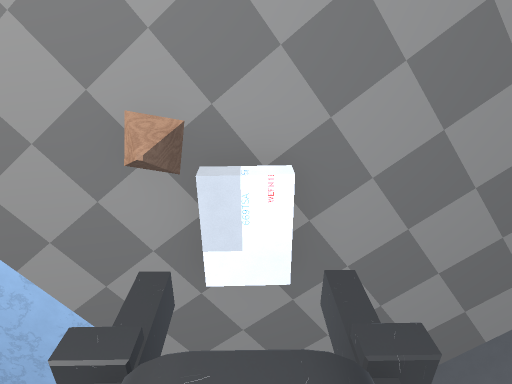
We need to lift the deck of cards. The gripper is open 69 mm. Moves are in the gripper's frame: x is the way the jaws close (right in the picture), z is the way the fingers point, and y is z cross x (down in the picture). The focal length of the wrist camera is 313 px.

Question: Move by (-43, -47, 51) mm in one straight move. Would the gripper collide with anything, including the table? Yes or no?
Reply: No

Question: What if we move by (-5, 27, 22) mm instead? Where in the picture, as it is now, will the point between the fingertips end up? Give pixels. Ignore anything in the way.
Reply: (238, 296)

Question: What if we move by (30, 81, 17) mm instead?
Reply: (296, 368)

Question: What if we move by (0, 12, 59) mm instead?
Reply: (247, 237)

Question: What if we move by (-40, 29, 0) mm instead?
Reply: (167, 331)
